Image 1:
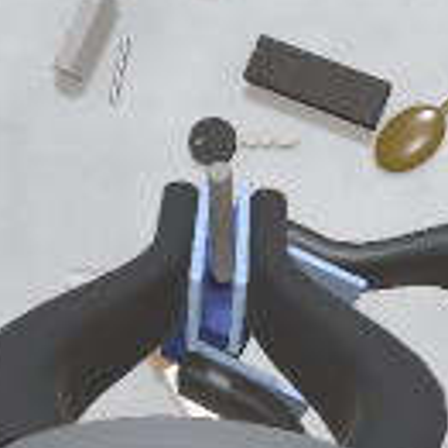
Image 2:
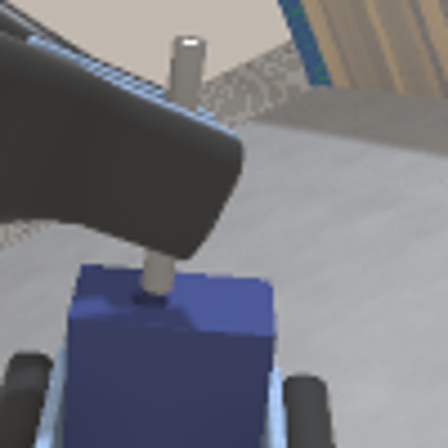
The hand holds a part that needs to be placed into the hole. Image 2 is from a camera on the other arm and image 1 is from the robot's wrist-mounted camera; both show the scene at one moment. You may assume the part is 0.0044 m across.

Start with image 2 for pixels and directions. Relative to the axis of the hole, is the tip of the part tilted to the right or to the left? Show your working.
Tip at (156, 289)
30 mm back along its center line: (185, 80)
If it were straight, that would be at (172, 84)
The difference has a component of 12.1 px to the right
At about 7.61 px/mm, that's 12.1 / 7.61 = 1.6 mm
Its rear end leans asin(1.6 / 30) = 3° that way, so its tip points to the left
Answer: Left
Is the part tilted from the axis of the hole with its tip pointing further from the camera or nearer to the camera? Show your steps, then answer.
If it were straight, the part would be seen about 63° from end-on
It's seen about 69° from end-on
Its rear end leans 69 - 63 = 6° further from the camera, so its tip points nearer to the camera
Answer: Nearer
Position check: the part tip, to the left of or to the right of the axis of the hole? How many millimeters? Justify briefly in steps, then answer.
Tip at (156, 289), hole at (150, 297)
Gap along the axis ≈ 1.7 mm
Pushed straight in, it lands at (155, 300)
Its miss has a component of 5.2 px to the right
Scale that way ≈ 7.05 px/mm
Offset = 5.2 / 7.05 = 0.7 mm
Answer: 0.7 mm right
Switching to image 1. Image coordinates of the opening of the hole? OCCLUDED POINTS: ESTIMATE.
(219, 278)
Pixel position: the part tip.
(224, 274)
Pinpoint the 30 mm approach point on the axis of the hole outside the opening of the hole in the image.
(225, 208)
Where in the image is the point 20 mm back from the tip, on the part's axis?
(221, 220)
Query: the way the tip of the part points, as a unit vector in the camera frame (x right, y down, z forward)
[0.01, 0.71, 0.71]
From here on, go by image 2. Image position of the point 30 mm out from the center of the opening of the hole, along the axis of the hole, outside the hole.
(166, 95)
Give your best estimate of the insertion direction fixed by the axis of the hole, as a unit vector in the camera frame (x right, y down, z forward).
[-0.09, 0.91, 0.40]
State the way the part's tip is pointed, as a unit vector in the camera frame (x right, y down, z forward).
[-0.14, 0.94, 0.30]
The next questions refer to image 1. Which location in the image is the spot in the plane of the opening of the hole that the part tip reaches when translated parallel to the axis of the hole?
(224, 277)
